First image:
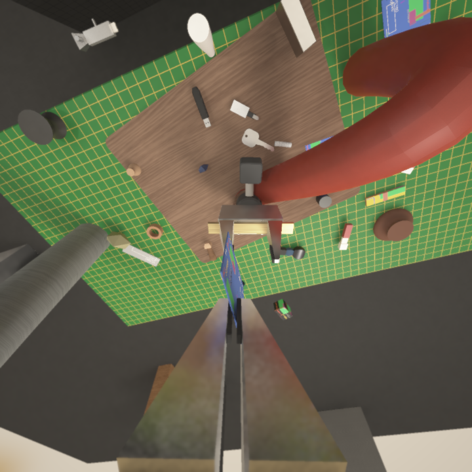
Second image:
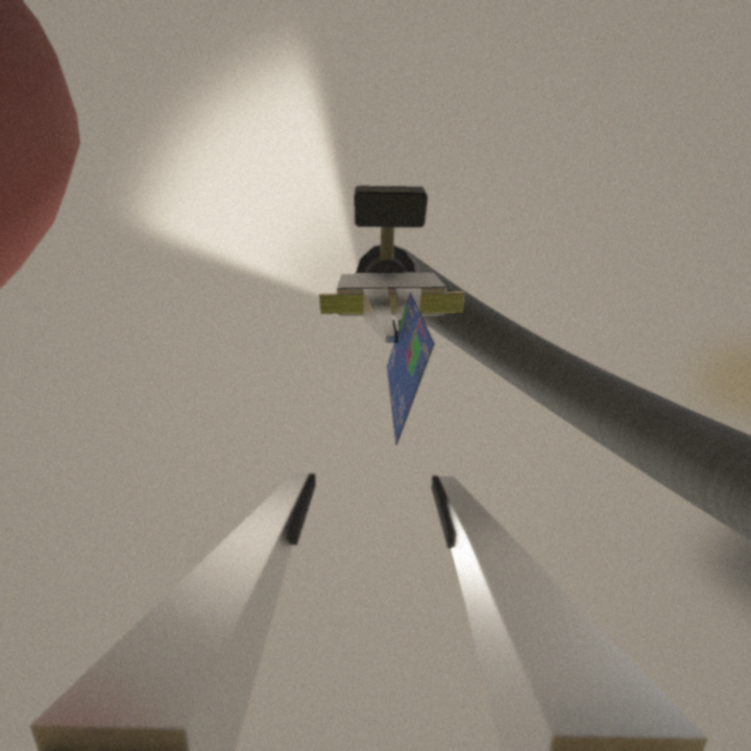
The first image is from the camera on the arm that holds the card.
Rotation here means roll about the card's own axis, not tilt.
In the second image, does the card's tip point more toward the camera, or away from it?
toward

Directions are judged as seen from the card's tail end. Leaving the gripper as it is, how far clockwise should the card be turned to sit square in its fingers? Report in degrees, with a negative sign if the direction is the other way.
15.2
